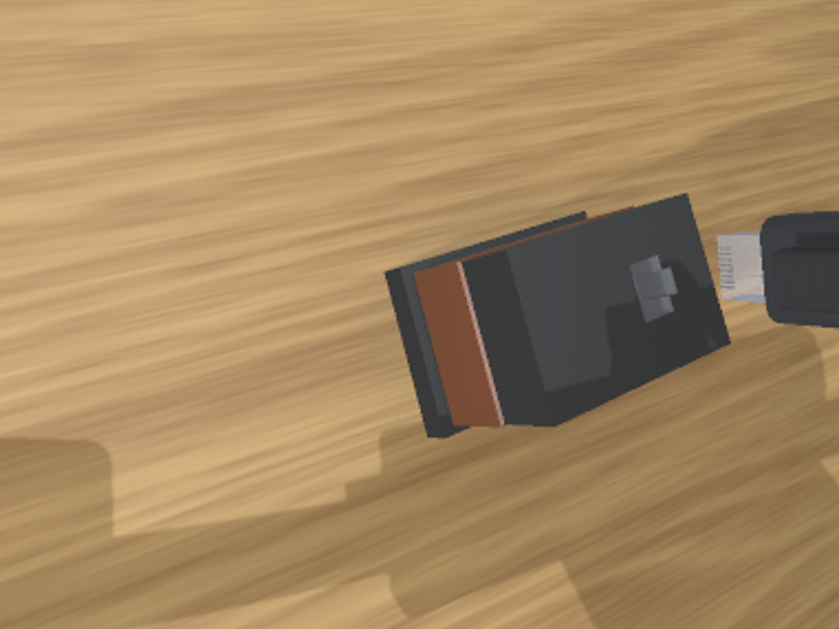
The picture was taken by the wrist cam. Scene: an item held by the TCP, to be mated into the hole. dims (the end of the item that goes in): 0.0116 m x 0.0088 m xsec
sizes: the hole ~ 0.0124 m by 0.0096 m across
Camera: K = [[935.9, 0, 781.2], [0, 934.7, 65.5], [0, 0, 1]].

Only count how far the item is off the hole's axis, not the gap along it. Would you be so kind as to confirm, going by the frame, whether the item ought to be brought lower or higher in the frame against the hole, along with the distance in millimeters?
Lower, 2 mm

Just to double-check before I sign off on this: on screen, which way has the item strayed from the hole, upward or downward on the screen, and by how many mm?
Upward, 2 mm

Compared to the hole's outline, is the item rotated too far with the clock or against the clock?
with

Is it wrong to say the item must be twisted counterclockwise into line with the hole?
No

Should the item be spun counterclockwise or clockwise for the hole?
Counterclockwise

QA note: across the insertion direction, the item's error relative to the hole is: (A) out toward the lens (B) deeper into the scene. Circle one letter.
A

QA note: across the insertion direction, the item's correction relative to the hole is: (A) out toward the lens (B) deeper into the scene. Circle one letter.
B

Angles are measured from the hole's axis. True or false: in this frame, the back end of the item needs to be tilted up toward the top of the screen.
True

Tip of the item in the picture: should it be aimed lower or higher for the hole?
lower
